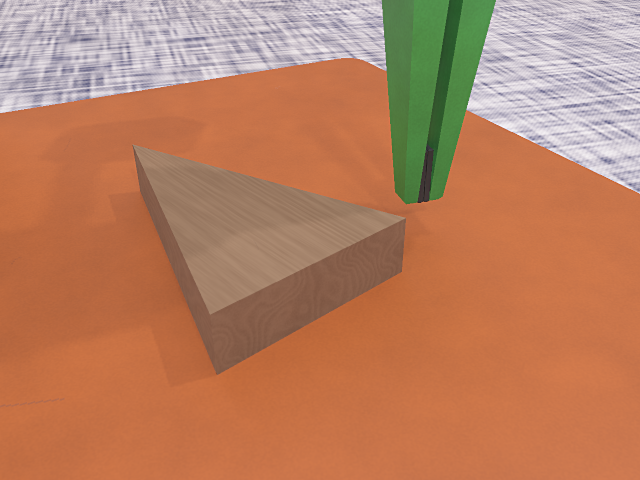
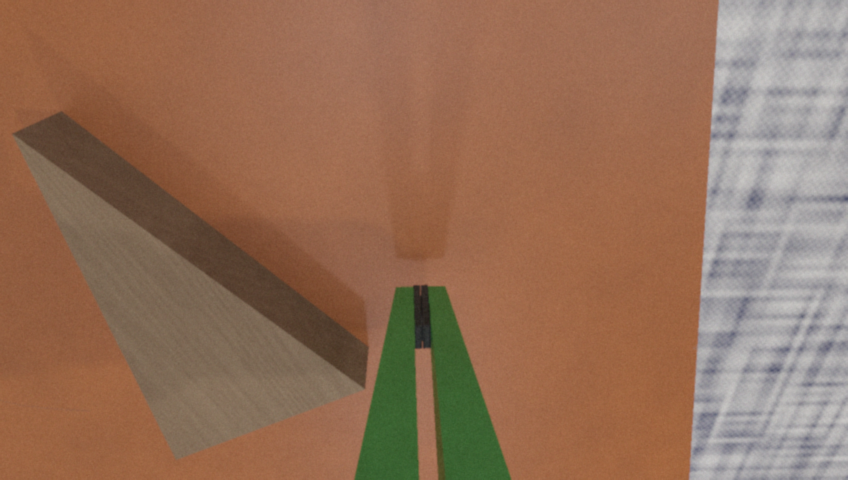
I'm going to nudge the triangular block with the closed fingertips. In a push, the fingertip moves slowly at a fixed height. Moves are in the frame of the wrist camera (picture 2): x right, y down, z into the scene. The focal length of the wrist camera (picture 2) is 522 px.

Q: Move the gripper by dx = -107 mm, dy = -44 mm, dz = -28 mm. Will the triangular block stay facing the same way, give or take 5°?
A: No.

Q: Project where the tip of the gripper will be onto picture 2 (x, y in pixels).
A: [22, 142]

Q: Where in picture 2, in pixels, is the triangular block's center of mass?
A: [210, 327]
